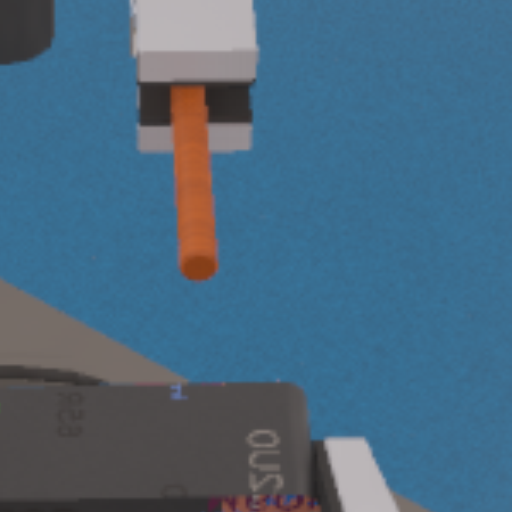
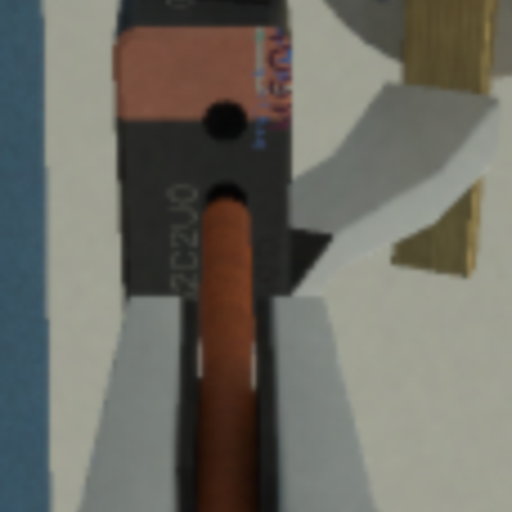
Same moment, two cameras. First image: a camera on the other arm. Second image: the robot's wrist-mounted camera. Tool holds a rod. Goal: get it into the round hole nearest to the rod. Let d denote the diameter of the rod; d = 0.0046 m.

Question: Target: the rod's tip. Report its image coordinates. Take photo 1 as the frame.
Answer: x=199, y=268
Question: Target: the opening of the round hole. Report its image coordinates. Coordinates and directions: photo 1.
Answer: x=209, y=421
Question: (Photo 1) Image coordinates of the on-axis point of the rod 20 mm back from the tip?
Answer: x=191, y=160
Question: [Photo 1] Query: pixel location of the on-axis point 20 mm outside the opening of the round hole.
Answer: x=200, y=293
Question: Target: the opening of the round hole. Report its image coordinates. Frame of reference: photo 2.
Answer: x=225, y=121
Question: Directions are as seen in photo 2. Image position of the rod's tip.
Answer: x=225, y=219
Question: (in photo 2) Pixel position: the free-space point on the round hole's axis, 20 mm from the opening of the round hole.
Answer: x=225, y=201
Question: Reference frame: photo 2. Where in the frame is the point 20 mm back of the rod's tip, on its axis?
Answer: x=226, y=320
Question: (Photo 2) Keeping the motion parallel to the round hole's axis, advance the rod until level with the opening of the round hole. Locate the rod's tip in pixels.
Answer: x=225, y=121
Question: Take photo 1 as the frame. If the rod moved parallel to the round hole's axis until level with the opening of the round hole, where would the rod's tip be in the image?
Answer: x=209, y=421
